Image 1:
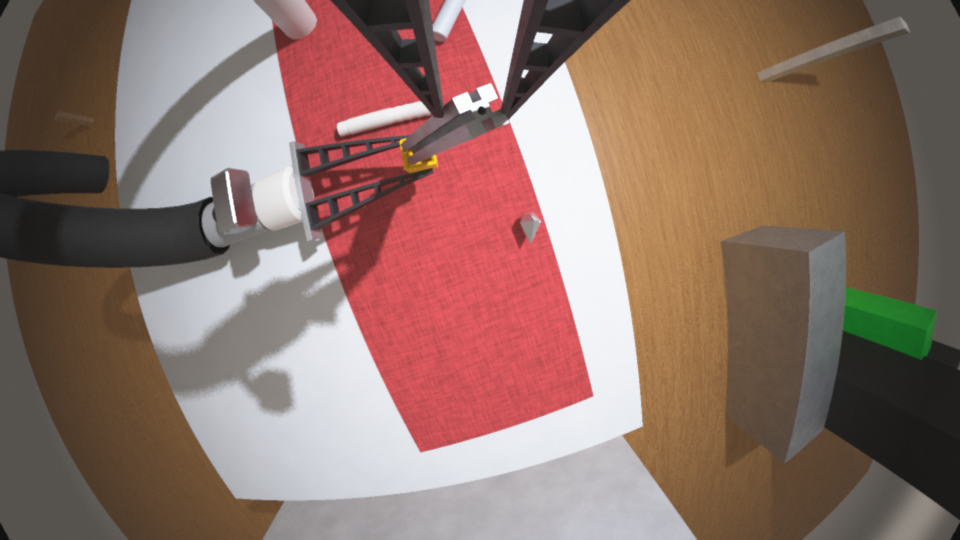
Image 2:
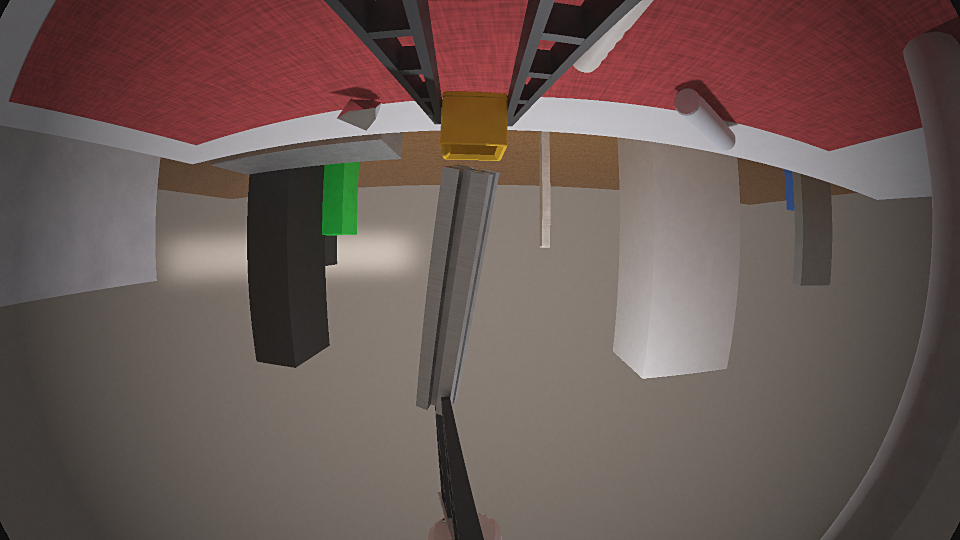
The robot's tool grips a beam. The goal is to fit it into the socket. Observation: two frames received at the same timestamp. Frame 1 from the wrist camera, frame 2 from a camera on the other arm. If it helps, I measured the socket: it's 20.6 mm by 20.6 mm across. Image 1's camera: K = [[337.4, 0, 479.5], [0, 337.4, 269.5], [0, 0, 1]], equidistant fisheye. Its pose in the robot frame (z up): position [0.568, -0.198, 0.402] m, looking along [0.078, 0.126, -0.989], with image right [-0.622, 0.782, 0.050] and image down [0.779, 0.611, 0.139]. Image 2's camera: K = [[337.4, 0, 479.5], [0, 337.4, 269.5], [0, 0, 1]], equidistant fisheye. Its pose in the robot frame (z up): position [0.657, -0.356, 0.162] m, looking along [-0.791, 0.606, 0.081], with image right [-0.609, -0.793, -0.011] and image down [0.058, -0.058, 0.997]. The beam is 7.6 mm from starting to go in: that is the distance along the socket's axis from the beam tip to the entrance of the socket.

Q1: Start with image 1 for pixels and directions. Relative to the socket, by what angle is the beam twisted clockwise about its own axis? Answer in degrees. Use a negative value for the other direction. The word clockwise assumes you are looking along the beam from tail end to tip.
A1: -16.9
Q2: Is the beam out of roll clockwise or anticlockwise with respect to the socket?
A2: Anticlockwise
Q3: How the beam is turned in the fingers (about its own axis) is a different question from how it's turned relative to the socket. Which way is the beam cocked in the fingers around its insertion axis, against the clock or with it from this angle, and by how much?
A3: Against the clock, 28.7°
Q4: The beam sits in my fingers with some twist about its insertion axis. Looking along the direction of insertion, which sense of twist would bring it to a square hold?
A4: Clockwise
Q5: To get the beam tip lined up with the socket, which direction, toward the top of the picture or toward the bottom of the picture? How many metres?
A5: Down, 0.0001 m
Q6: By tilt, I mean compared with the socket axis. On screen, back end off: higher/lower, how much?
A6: Lower, 3.8°
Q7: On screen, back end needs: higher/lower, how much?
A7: Higher, 3.8°
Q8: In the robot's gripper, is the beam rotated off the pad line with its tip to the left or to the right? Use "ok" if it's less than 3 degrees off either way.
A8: Left
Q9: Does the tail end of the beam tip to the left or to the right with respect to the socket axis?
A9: Right
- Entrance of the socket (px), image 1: [417, 151]
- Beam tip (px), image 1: [416, 149]
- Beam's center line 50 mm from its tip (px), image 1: [431, 140]
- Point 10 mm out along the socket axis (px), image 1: [416, 149]
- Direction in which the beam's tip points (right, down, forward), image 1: [-0.38, -0.21, 0.90]
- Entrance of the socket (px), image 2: [472, 152]
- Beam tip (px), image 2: [472, 169]
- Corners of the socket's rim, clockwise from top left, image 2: [448, 145], [498, 147], [494, 159], [450, 158]
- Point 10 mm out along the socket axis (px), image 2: [472, 174]
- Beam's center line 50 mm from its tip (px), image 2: [455, 273]
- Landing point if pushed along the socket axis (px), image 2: [473, 152]
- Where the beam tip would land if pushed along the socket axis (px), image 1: [417, 151]
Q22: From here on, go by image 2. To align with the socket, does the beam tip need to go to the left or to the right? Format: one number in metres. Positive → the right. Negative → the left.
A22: -0.0001
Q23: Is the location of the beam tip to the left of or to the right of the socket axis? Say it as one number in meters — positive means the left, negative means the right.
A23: -0.0001
